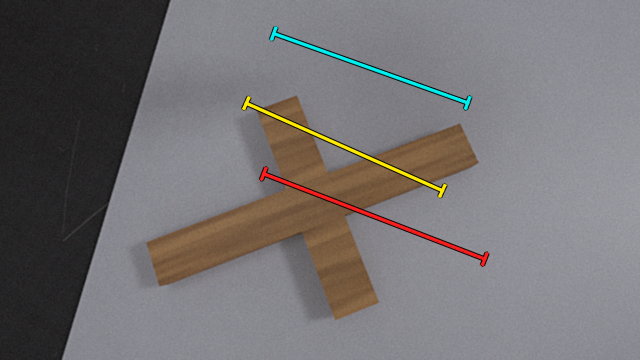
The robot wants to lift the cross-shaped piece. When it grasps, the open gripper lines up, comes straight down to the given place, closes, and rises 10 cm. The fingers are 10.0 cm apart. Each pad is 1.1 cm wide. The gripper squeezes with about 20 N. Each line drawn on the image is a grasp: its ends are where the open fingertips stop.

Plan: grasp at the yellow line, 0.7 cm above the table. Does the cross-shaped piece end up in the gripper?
Yes.
